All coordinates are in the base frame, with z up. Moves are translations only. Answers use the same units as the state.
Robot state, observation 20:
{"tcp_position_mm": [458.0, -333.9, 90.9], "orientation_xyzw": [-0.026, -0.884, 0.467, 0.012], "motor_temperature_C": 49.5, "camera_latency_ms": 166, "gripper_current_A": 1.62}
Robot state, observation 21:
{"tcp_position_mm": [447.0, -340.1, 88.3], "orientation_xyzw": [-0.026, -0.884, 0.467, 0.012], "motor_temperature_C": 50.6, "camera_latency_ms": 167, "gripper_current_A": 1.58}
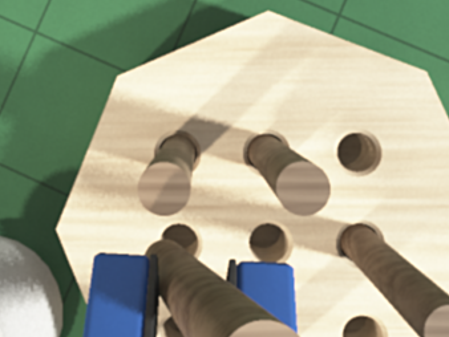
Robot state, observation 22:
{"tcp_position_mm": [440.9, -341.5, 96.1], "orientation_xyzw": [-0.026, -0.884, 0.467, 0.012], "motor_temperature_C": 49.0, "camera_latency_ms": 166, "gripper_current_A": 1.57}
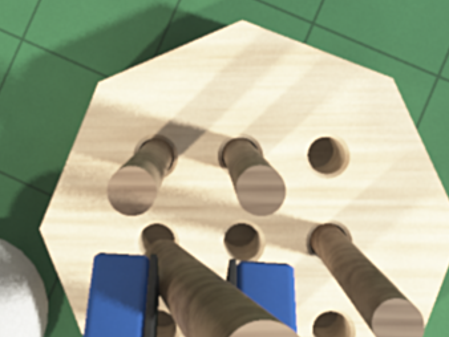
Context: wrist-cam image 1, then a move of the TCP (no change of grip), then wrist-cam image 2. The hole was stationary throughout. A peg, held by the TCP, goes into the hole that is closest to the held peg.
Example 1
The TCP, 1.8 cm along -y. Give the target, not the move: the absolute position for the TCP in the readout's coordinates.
[440.9, -359.5, 96.1]
